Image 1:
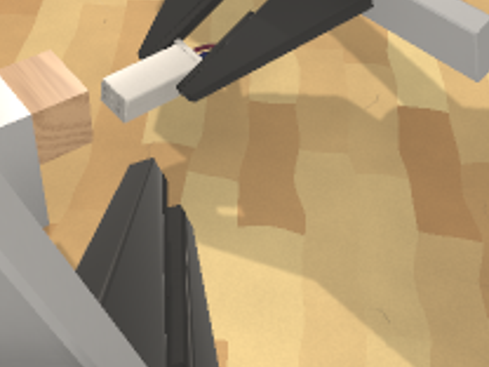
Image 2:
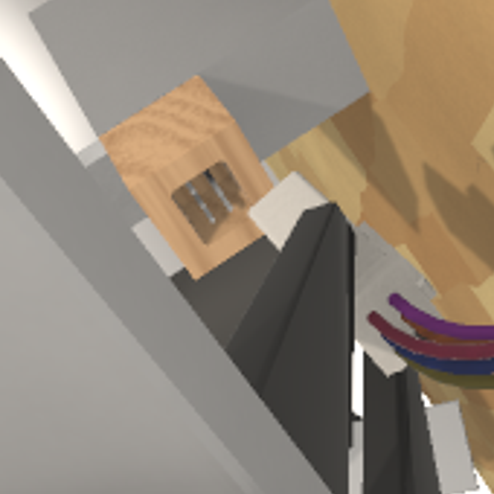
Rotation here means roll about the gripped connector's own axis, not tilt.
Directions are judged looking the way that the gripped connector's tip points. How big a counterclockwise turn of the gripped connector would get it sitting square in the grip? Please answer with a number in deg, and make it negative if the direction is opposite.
-7
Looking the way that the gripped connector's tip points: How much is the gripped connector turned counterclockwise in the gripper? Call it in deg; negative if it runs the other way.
7
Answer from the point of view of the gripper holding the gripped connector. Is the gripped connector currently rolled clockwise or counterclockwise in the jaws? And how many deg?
Counterclockwise, 7 deg
